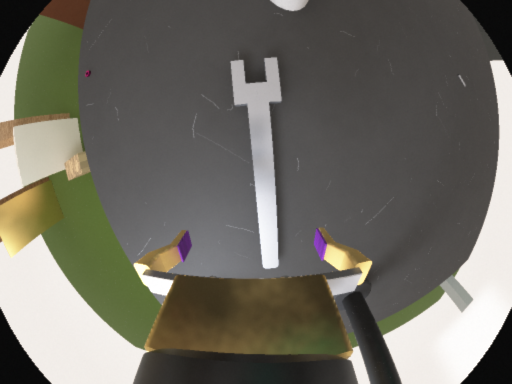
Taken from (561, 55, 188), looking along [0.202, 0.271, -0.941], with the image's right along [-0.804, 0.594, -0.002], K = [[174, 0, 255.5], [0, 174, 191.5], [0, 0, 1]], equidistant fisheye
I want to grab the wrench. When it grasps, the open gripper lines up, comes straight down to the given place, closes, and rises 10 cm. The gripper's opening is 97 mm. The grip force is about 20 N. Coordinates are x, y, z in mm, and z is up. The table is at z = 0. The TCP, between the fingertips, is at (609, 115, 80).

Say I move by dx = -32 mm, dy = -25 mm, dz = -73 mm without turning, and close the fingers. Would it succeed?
Yes.

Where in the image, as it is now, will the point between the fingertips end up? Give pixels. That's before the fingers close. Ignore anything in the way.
(263, 166)
